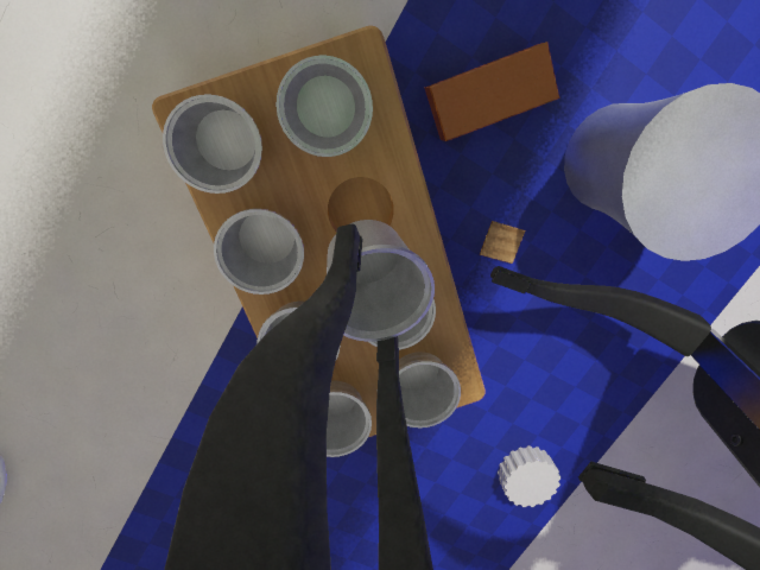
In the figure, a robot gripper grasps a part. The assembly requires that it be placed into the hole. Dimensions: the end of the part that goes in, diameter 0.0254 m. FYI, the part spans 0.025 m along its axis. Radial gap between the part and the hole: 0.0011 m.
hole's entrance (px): (360, 210)
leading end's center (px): (365, 253)
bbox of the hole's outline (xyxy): [327, 177, 393, 242]
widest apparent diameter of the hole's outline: 66 px
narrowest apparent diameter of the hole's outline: 65 px
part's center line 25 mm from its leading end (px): (378, 297)
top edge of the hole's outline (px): (360, 177)
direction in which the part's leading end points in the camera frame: [-0.20, -0.58, 0.79]
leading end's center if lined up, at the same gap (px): (367, 237)
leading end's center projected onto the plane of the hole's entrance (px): (359, 223)
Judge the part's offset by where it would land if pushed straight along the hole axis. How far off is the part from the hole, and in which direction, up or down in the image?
5 mm down
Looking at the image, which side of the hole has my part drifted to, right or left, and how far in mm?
Left, 1 mm
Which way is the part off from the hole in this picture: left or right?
left
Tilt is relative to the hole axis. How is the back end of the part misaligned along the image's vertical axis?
Tilted down
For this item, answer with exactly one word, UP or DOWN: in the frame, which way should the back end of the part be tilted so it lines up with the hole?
UP
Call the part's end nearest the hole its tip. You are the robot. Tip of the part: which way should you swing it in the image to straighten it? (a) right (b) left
a
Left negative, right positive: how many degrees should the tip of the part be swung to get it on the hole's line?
5.9°
